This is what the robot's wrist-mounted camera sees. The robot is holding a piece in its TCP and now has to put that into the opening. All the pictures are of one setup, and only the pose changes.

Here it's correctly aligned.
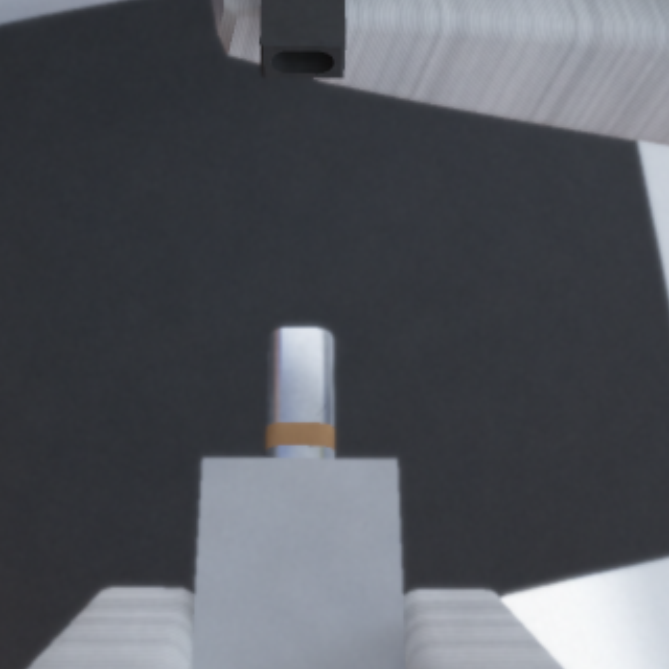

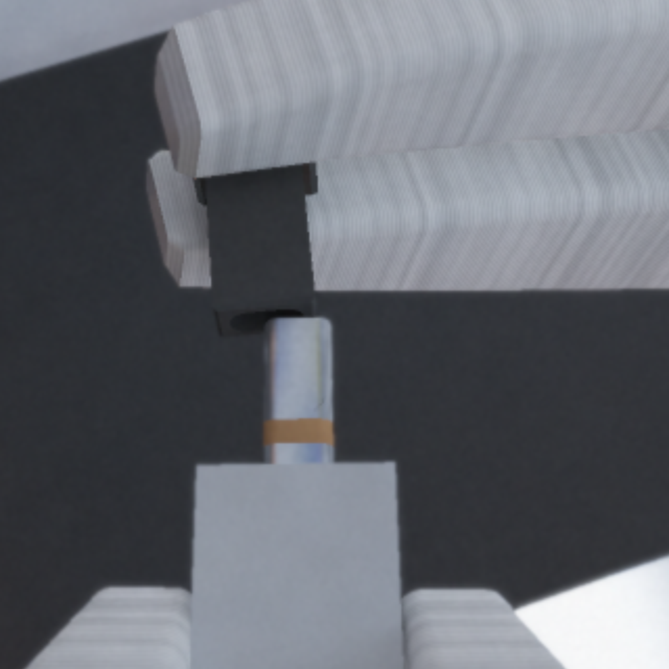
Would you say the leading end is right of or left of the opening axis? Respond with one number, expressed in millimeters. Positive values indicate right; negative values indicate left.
2.8
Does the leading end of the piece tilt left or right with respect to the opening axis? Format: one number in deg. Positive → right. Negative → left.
5
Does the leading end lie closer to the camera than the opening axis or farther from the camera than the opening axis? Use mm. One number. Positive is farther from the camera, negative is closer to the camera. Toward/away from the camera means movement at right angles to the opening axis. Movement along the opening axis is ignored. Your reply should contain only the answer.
0.2
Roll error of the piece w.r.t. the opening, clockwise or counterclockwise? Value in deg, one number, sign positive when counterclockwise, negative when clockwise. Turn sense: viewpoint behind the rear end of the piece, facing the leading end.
-1
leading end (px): (297,323)
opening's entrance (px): (266,320)

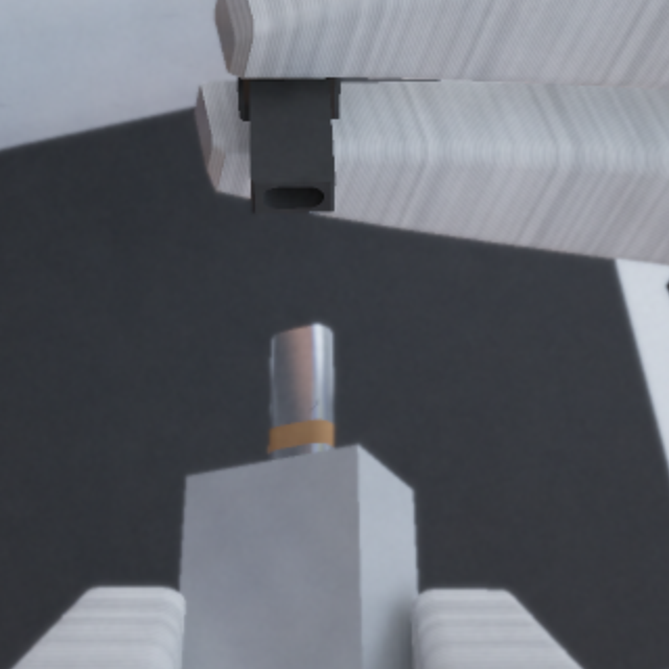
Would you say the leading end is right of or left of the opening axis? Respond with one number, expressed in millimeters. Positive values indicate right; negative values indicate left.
0.4
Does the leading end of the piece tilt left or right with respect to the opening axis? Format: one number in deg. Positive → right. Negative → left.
2
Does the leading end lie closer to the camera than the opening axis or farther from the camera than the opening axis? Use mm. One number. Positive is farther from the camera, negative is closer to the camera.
-7.6
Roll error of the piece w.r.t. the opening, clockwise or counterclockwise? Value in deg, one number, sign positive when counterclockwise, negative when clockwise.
27
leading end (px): (301,335)
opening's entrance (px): (293,197)

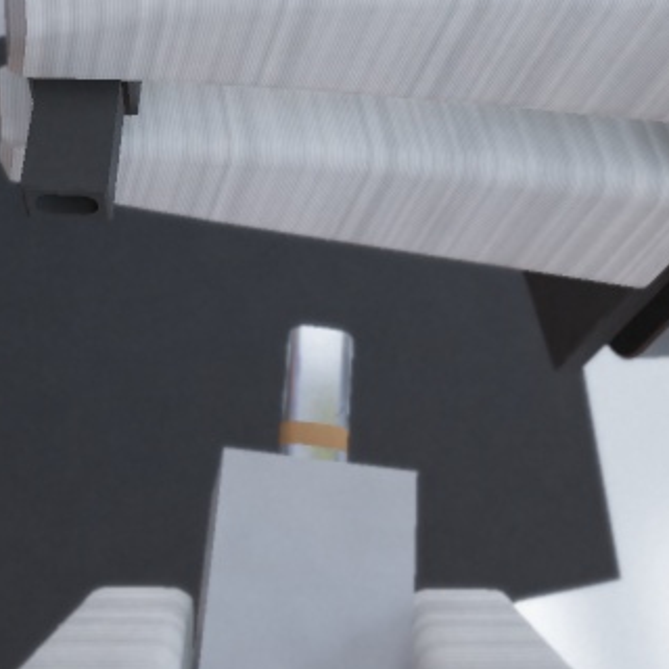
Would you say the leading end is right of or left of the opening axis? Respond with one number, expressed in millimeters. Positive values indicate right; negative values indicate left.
26.7
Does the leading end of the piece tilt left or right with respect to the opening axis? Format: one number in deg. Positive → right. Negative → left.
4
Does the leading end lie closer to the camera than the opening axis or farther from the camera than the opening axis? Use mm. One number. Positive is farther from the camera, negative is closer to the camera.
-10.6
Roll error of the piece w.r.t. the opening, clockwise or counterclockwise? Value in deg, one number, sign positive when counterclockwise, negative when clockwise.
-6
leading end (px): (320,335)
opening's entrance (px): (66,204)

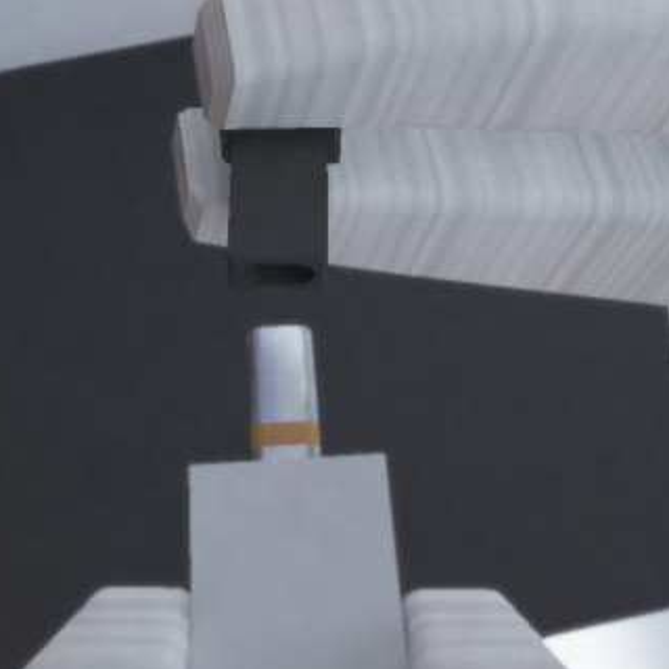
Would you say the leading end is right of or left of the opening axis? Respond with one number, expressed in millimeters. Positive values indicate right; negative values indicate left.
0.2
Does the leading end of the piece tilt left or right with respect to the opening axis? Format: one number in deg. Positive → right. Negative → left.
-4
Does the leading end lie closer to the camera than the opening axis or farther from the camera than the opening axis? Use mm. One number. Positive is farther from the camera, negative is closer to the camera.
3.1
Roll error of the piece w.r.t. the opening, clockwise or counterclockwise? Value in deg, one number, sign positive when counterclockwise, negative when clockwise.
0
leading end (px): (278,333)
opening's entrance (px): (277,274)

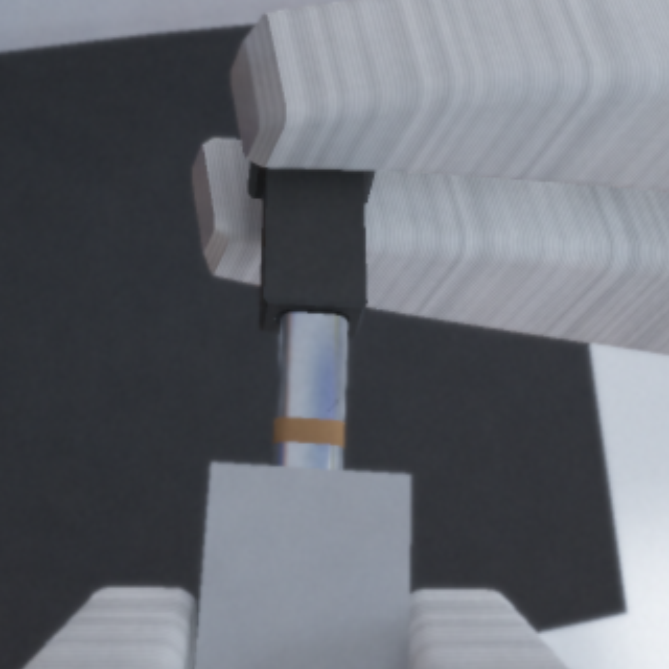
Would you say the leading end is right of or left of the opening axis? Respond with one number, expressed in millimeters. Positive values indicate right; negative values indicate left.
0.2
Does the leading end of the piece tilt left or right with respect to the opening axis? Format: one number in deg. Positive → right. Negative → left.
3
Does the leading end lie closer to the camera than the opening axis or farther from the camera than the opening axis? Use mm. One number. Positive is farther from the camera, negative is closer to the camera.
-1.2
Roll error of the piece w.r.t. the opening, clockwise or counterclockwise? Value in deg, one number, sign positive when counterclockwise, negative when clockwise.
2
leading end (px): (314,318)
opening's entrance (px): (312,319)

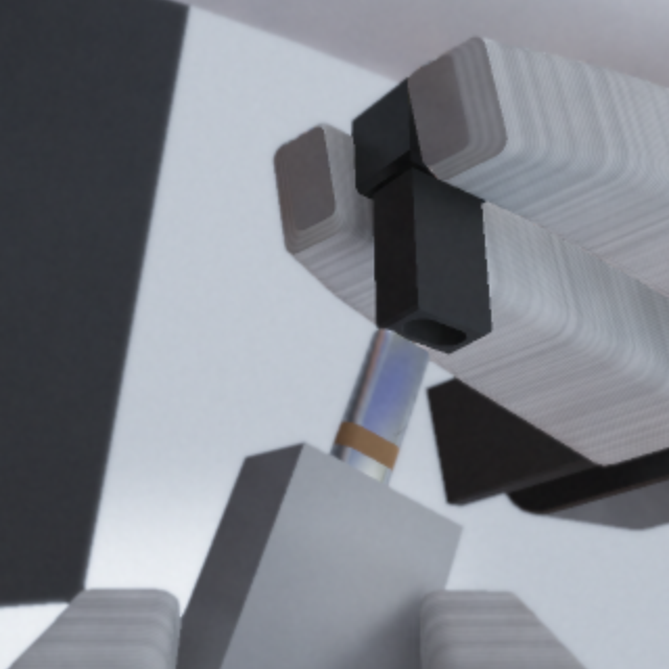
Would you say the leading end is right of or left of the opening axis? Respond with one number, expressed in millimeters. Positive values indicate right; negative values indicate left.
-3.1
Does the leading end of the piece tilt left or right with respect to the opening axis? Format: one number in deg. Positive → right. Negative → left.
19
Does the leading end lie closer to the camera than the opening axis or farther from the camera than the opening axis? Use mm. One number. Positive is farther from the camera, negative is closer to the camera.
-3.0
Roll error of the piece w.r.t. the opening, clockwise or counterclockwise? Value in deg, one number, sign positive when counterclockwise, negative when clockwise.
7
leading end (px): (402,343)
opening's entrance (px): (434,332)
